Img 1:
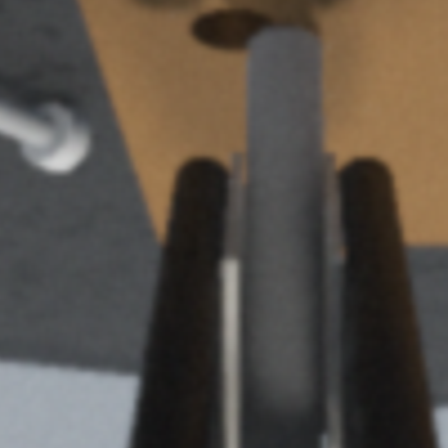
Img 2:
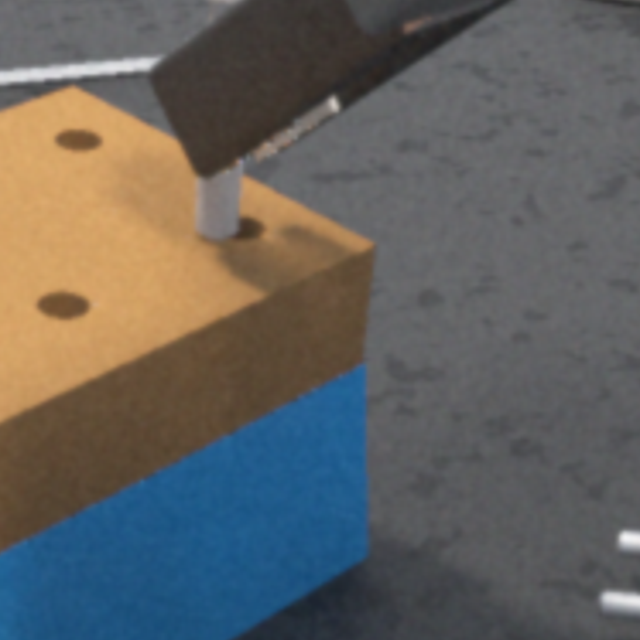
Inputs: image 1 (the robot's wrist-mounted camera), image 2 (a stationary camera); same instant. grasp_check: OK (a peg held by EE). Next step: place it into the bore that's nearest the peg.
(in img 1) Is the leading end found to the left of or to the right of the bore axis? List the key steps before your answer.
Leading end at (285,36), bore at (233,30)
Gap along the axis ≈ 0.2 mm
Pushed straight in, it lands at (285,35)
Its miss has a component of 52.1 px to the right
Scale that way ≈ 11.19 px/mm
Offset = 52.1 / 11.19 = 4.7 mm
Answer: Right
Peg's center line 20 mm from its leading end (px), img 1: (284,244)
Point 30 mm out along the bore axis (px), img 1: (227,354)
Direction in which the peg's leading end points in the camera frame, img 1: [0.01, -0.90, 0.44]
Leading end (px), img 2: (215,233)
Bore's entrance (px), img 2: (241,227)
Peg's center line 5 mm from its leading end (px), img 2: (217,205)
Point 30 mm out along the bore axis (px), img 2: (255,56)
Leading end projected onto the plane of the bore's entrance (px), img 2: (215,234)
